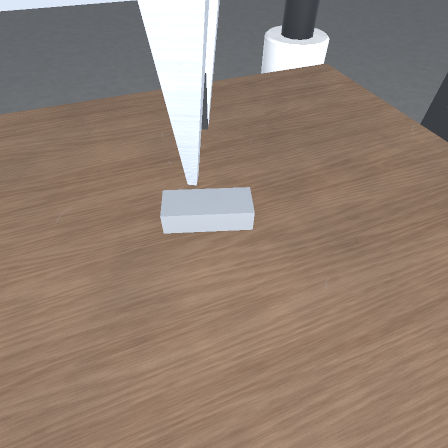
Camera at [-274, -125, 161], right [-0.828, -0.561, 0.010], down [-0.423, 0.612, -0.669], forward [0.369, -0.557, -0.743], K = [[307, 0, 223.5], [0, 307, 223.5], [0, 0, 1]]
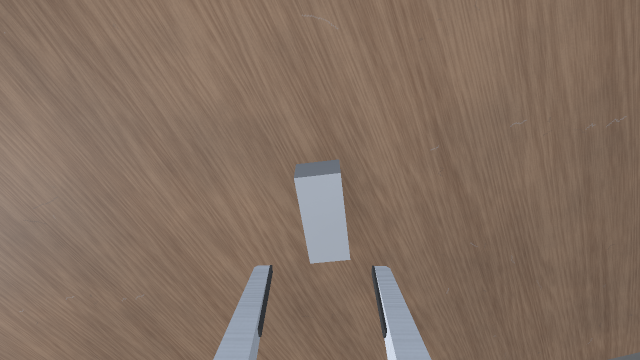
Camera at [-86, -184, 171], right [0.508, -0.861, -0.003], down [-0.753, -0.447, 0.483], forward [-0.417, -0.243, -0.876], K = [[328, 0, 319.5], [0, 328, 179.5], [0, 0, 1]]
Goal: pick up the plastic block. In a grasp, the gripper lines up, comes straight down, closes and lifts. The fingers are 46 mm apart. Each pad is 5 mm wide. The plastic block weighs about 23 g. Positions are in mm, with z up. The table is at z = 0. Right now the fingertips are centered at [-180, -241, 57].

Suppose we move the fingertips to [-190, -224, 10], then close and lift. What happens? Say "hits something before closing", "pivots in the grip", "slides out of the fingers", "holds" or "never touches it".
hits something before closing

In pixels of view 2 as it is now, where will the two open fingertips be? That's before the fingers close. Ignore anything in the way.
[249, 211] and [327, 211]

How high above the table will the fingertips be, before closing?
10 mm

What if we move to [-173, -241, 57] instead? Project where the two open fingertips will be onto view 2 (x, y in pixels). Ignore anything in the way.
[279, 258] and [380, 259]

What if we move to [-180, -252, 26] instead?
[297, 234] and [380, 235]

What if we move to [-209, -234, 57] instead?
[234, 301] and [327, 302]

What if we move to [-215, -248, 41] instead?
[259, 292] and [341, 292]
